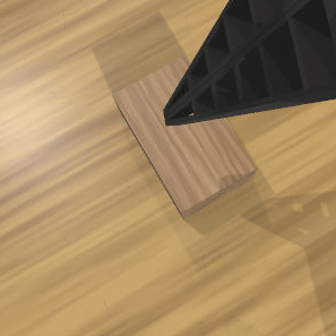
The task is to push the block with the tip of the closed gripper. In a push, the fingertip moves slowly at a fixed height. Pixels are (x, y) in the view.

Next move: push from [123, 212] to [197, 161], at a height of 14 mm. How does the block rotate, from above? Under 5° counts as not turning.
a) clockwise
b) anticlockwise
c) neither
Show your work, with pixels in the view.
In the view, it goes mostly right.
The center of mass is at [184, 138].
The push's line passes below the center of mass.
Pushing right, below the center of mass, turns it counterclockwise.
Answer: b
